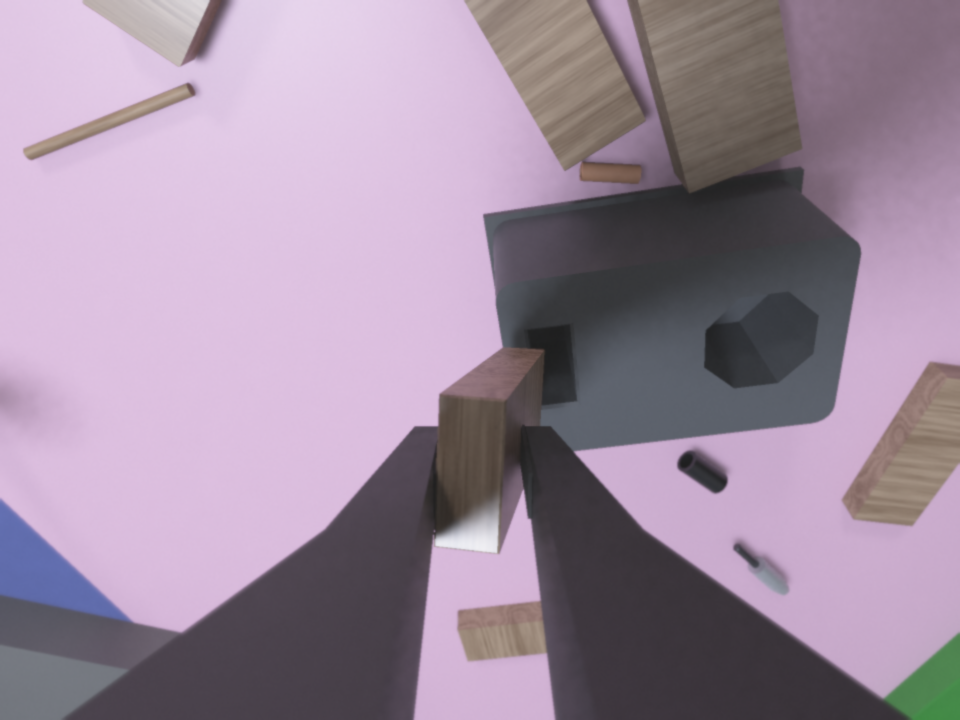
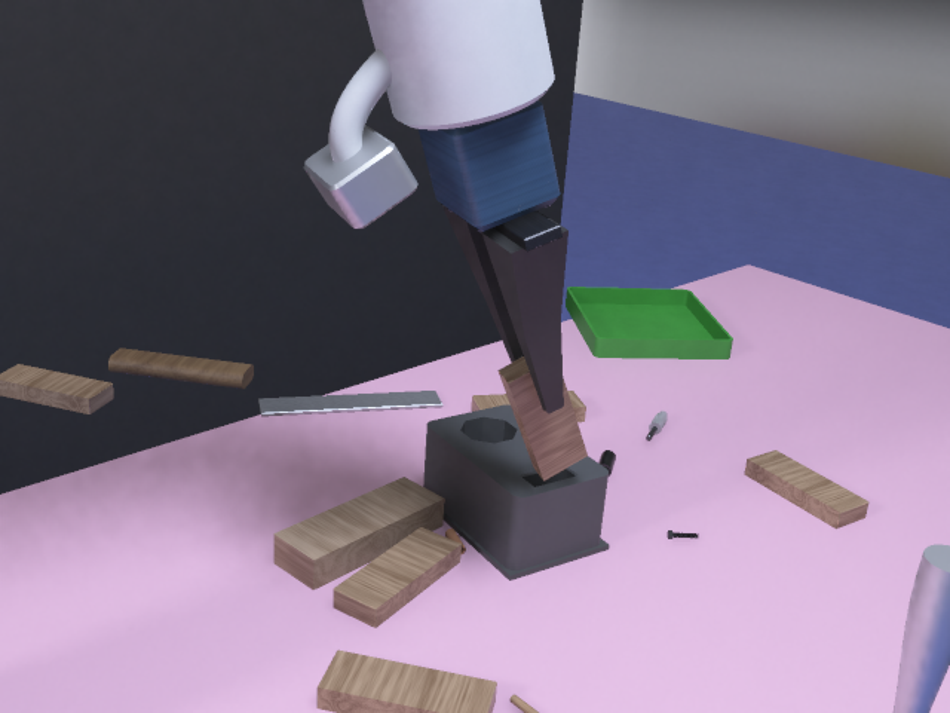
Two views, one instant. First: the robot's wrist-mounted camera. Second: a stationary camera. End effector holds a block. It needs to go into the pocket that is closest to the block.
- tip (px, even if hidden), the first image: [521, 396]
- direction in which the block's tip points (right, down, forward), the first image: [0.18, -0.12, 0.98]
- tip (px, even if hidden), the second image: [560, 462]
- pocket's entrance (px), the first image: [553, 368]
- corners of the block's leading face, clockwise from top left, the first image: [504, 348], [543, 351], [538, 443], [500, 440]
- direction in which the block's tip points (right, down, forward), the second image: [0.27, 0.70, 0.66]
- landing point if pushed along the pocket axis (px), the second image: [558, 484]

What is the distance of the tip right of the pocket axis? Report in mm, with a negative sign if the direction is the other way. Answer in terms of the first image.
-10.4

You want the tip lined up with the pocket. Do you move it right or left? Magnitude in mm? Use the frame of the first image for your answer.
right, 10.4 mm
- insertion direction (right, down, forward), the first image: [0.00, -0.55, 0.83]
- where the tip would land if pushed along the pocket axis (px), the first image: [518, 369]
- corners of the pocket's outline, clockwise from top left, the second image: [521, 475], [563, 465], [576, 474], [535, 486]

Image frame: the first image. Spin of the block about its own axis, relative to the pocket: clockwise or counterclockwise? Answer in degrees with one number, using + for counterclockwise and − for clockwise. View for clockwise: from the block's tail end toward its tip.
-9

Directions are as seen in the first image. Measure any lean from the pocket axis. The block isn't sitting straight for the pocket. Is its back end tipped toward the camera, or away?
Toward

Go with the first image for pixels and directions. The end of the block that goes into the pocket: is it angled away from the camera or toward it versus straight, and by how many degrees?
Away from the camera, 28°
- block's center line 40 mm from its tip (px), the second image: [544, 412]
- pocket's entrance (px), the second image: [549, 475]
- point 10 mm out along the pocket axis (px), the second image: [551, 459]

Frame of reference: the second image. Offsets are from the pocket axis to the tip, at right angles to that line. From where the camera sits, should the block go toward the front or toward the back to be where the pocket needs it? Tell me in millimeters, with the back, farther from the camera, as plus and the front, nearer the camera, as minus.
+8.9 mm

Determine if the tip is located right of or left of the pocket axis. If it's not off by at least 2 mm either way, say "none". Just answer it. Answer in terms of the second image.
right

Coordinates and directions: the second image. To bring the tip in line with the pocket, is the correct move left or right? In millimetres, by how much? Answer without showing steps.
left, 5.5 mm
